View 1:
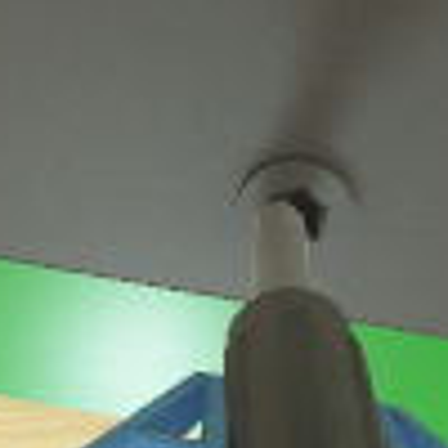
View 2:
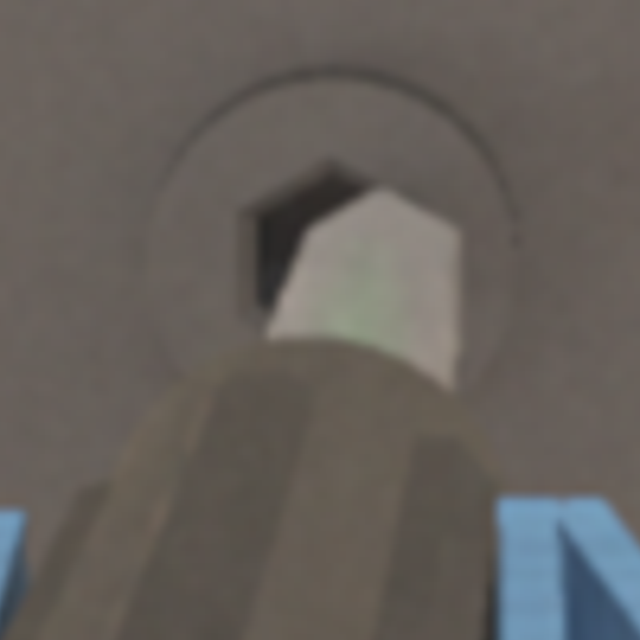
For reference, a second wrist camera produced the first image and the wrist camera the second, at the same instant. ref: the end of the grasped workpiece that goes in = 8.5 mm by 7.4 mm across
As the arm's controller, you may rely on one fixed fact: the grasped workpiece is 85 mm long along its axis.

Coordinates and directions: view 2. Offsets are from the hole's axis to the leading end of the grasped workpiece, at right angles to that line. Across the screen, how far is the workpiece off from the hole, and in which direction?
2.6 mm to the right

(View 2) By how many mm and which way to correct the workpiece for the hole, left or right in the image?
2.6 mm left

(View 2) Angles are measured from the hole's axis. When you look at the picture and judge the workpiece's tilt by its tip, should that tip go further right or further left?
The tip should go further left.

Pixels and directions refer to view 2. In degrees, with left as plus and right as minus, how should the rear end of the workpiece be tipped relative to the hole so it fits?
-3°

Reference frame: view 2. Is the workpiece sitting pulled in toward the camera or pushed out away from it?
Pulled in toward the camera, 0.7 mm.

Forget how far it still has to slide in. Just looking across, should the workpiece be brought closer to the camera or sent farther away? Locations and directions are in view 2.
farther away

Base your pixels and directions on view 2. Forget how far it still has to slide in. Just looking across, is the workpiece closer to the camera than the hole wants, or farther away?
closer
